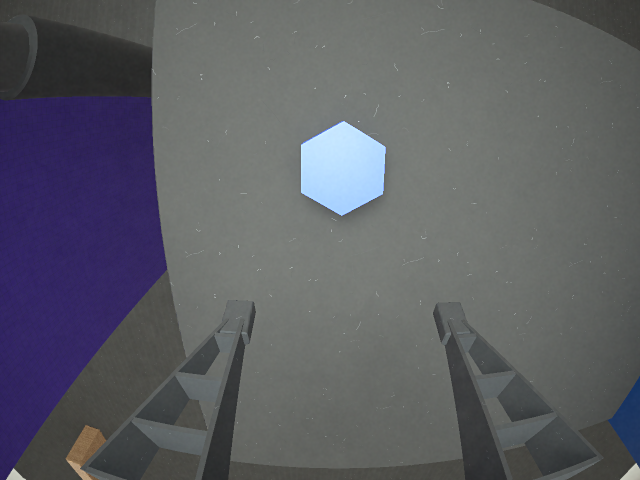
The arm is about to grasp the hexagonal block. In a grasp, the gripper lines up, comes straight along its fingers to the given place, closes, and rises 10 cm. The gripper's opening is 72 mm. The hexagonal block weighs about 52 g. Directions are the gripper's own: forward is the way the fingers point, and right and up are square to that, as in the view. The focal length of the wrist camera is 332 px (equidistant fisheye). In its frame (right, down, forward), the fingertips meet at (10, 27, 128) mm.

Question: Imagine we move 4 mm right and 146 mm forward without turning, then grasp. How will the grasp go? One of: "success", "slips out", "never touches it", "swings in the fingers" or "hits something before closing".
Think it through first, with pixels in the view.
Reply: Open fingertips: (293, 160) and (388, 162)
Their height above the table: 6 mm
Way in: clear.
The fingers overlap it by 13 mm from their tips.
Width at the pads: 60 mm
Once gripped, the pads press on it head-on.
Weight: about 52 g
Center of mass: (342, 167)
The pads can hold that.
Answer: success
